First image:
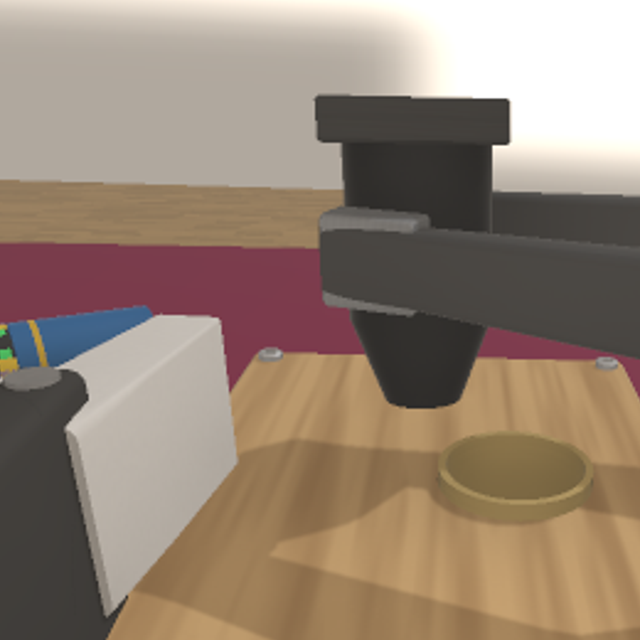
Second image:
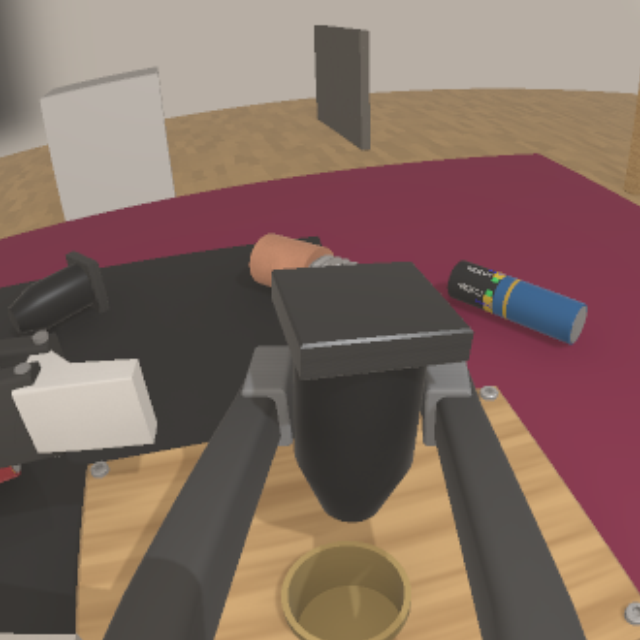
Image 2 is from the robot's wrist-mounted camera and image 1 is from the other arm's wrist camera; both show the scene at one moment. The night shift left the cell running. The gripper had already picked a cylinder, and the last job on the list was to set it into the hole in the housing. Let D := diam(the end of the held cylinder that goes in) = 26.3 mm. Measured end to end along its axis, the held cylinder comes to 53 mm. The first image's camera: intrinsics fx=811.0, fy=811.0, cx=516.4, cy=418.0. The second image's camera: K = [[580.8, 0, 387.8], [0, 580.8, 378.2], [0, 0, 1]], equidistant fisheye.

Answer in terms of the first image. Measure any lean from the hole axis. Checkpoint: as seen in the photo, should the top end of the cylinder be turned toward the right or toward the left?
right
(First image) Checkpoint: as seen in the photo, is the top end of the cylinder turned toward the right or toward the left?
left
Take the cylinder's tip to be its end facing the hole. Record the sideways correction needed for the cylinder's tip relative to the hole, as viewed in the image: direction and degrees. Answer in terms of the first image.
Left, 1.8°
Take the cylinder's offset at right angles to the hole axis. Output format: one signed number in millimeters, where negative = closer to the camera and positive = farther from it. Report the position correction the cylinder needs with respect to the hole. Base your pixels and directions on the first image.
-6.1
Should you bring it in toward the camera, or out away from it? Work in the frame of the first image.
In toward the camera
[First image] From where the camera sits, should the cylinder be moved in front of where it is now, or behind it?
in front
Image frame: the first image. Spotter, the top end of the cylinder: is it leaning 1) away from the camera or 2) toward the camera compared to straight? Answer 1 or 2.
1
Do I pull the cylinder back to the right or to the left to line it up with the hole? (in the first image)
right
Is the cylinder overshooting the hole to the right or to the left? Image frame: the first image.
left
